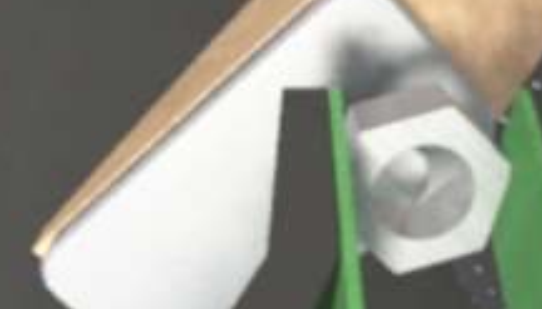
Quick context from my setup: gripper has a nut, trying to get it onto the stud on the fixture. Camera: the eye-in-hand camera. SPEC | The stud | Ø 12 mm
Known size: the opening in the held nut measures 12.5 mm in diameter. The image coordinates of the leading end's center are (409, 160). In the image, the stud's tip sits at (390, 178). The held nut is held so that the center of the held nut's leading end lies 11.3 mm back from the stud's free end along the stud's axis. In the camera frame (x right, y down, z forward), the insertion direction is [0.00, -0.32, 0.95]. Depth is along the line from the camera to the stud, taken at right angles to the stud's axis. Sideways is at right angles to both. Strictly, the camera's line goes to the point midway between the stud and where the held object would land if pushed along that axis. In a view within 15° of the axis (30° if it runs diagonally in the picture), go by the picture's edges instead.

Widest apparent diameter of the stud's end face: 79 px
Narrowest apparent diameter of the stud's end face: 71 px
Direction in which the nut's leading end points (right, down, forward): [0.00, -0.32, 0.95]
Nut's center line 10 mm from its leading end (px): (424, 192)

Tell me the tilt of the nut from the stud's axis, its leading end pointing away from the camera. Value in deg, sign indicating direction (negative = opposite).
0
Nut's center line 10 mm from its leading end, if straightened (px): (424, 192)
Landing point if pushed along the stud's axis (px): (395, 130)
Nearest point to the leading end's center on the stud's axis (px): (403, 212)

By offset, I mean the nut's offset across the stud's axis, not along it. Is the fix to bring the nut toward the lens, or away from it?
Away from the lens, 6.6 mm.

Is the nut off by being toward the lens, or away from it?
Toward the lens, 6.6 mm.
